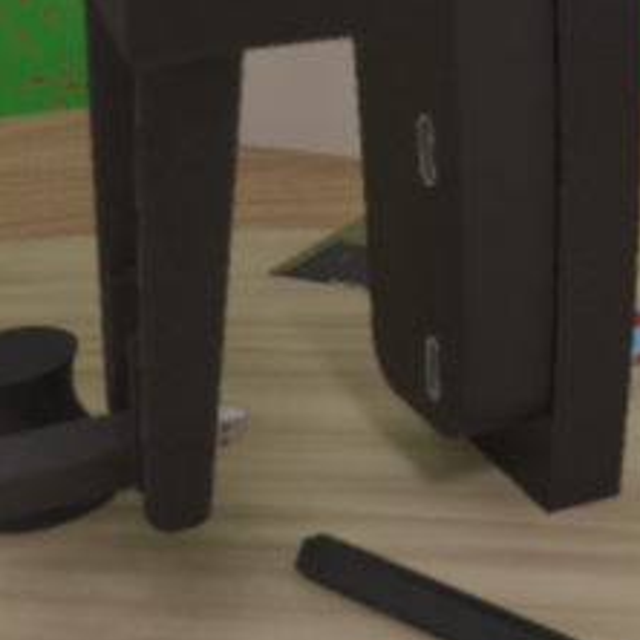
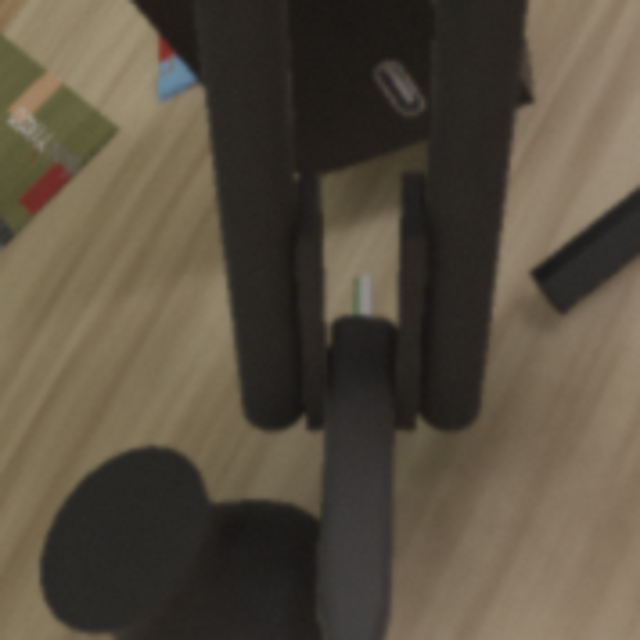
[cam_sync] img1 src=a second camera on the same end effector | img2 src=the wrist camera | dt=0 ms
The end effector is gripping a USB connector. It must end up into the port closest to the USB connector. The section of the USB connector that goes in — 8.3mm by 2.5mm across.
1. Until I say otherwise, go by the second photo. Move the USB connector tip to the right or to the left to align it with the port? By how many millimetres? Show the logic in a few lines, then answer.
Leading end at (364, 296), port at (400, 89)
Gap along the axis ≈ 25.9 mm
Pushed straight in, it lands at (363, 143)
Its miss has a component of 36.9 px to the left
Scale that way ≈ 7.87 px/mm
Offset = 36.9 / 7.87 = 4.7 mm
Answer: 4.7 mm right
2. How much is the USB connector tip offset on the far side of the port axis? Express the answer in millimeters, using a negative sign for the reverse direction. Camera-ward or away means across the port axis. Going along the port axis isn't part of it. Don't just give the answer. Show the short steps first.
The second photo: leading end at (364, 296), port at (400, 89)
The first photo: leading end at (245, 423), port at (432, 369)
Let g be the gap along the axis, d the offset away from the second photo's camera, and s the offset to the right in the second photo
s ≈ -4.7 mm
In the second photo it looks 24.4 mm out along the axis: 0.67 g + 0.74 d + 0.01 s = 24.4
In the first photo it looks 28.0 mm out along the axis: 0.91 g + 0.33 d - 0.24 s = 28.0
Solving: g = 26.1 mm, d = 9.4 mm
Answer: 9.4
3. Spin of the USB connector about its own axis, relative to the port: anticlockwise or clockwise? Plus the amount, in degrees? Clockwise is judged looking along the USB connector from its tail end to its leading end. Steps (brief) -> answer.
Across its leading end, its midline runs from (353, 295) to (374, 296)
Matched to the port, that would run from (354, 298) to (373, 293)
So it's rolled about 27° clockwise
Answer: 27° clockwise
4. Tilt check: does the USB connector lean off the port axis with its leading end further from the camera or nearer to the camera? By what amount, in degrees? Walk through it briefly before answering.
If it were straight, the USB connector would be seen about 51° from end-on
It's seen about 51° from end-on
Its tail end leans 51 - 51 = 0°
Answer: 0°
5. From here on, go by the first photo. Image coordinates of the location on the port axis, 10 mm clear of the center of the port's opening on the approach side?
(368, 382)
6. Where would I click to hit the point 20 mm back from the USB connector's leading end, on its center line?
(109, 453)
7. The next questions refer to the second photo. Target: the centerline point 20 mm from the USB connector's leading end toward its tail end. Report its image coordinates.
(359, 437)
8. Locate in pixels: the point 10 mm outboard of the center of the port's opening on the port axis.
(401, 144)
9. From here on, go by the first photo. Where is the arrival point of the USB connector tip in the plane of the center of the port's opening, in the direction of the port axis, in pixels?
(408, 387)
